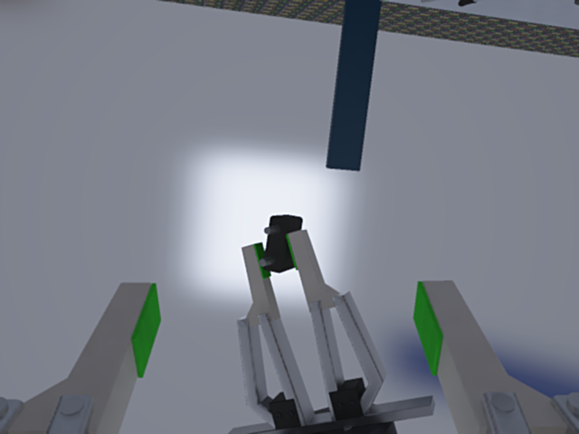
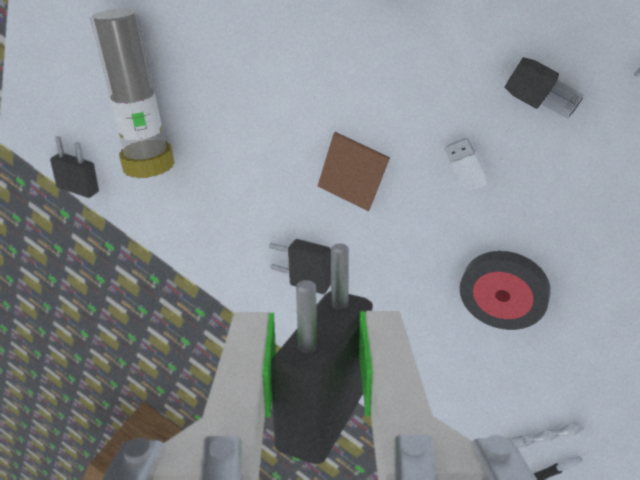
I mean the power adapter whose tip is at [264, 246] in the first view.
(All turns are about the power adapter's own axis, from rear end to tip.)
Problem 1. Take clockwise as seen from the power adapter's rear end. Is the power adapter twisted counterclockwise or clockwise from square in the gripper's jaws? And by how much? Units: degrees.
counterclockwise, 25 degrees

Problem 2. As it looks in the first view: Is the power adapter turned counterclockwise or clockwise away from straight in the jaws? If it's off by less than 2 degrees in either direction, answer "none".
clockwise

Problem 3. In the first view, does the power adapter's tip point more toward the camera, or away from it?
toward

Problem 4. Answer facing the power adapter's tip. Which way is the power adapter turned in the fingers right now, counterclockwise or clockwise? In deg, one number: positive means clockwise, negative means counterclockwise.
25
